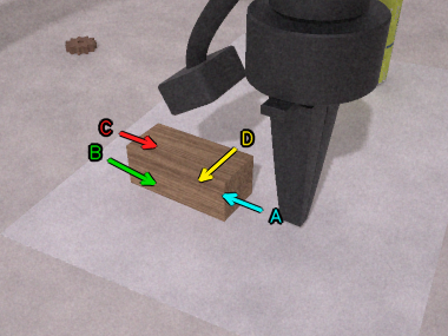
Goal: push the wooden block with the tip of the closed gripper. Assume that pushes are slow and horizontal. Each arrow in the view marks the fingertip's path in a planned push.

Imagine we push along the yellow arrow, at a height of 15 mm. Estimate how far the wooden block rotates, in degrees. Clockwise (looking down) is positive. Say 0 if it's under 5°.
26
